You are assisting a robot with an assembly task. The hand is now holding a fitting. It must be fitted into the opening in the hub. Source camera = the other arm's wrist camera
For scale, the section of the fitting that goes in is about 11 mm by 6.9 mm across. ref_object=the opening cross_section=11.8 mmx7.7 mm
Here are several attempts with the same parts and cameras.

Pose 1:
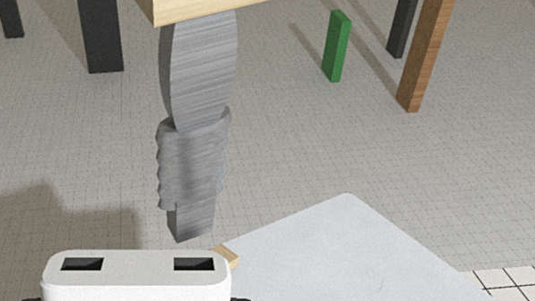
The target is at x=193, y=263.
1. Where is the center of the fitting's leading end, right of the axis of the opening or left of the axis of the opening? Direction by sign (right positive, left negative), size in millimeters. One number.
-1.5
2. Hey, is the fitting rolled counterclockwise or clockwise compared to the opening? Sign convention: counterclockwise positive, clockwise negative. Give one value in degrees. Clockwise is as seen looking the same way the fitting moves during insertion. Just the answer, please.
23
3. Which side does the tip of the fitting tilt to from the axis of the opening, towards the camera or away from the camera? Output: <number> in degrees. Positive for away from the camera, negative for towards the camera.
28
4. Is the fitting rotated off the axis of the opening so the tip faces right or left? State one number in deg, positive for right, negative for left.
-1

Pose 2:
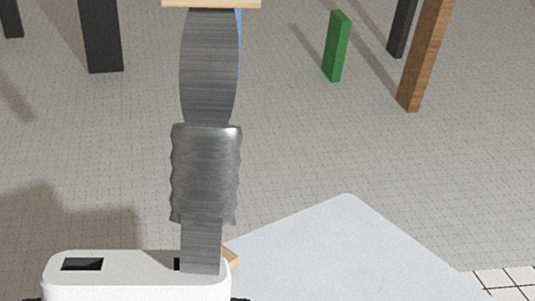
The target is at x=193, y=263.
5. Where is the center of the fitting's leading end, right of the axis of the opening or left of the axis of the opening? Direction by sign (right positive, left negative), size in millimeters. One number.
1.9
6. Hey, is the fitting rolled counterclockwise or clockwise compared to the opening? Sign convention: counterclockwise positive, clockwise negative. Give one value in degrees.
-8
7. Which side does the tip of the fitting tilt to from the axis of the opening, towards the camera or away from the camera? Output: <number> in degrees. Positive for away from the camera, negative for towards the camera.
-2
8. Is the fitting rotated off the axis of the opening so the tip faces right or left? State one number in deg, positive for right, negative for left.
-1

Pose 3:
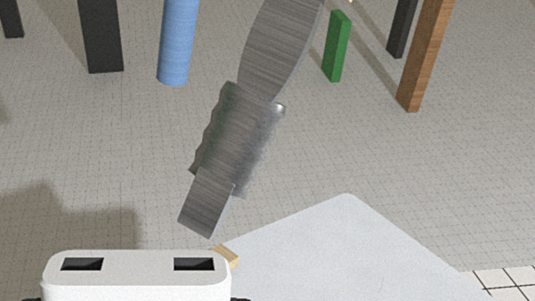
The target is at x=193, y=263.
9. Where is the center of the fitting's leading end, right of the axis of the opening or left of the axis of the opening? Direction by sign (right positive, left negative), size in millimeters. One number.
0.7
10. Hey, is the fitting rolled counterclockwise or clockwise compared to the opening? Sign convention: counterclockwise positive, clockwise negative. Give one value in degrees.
-27
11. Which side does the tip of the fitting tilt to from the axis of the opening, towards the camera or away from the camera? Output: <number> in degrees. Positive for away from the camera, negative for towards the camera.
-1
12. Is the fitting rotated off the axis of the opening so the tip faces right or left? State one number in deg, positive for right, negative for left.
-20

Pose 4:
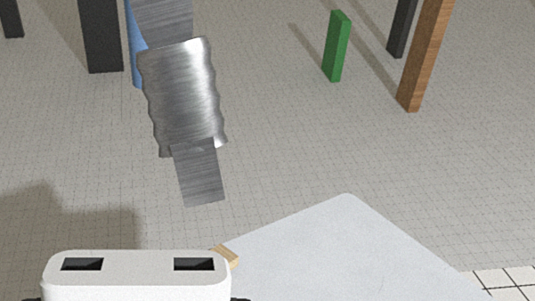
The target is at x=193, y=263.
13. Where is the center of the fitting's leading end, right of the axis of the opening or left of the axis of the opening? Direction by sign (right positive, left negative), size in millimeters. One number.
2.4
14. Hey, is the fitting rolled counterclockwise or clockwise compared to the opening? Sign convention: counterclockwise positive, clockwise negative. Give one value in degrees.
1
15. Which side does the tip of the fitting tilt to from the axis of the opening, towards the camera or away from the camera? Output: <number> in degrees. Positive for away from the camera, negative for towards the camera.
2
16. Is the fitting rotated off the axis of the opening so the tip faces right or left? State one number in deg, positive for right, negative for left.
13

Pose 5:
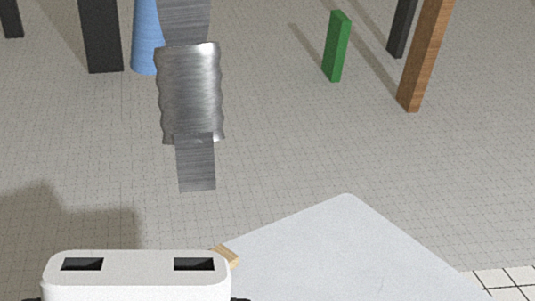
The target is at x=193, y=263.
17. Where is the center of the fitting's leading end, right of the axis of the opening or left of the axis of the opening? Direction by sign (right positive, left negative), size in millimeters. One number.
0.4
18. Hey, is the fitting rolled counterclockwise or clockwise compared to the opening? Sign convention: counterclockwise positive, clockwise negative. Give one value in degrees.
0
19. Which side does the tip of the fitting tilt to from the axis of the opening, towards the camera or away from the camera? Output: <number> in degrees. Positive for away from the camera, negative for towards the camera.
0
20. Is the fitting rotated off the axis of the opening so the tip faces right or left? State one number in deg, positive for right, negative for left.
5

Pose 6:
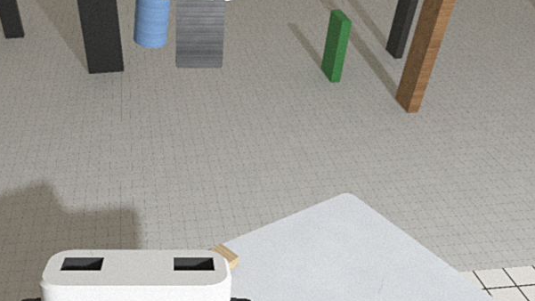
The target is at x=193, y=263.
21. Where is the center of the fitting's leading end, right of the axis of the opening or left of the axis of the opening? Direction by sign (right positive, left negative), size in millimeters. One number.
0.0
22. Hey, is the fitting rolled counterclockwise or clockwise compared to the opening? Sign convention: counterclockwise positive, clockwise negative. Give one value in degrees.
0
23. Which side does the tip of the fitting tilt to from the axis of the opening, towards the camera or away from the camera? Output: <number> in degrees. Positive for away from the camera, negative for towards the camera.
0
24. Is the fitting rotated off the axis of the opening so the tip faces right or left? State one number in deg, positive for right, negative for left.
0

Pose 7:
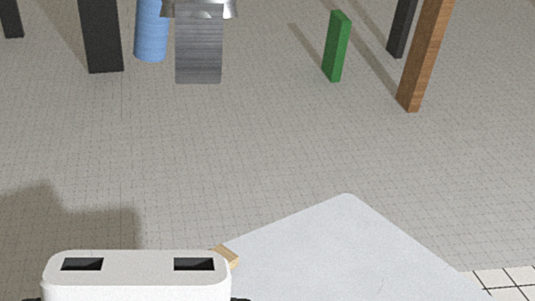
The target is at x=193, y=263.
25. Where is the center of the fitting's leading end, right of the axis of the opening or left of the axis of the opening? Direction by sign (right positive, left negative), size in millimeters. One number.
-0.1
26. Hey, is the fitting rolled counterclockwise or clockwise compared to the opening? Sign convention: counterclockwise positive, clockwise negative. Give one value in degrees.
0
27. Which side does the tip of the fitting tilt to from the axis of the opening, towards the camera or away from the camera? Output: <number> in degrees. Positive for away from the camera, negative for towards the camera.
0
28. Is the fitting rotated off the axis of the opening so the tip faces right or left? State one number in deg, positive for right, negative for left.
0

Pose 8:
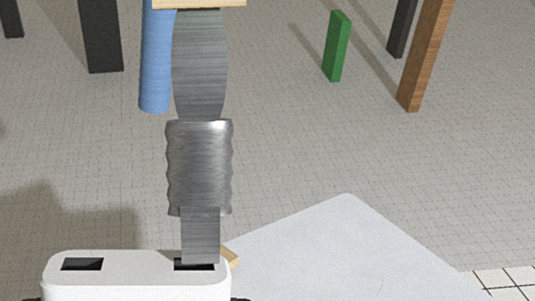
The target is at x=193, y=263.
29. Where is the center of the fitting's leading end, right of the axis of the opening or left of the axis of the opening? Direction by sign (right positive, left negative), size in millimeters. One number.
1.8
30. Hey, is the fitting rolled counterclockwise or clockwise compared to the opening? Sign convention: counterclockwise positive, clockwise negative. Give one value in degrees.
0
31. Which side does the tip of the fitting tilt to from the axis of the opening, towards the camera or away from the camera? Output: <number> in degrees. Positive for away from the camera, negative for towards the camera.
-3
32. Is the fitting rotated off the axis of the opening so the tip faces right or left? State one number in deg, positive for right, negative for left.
2
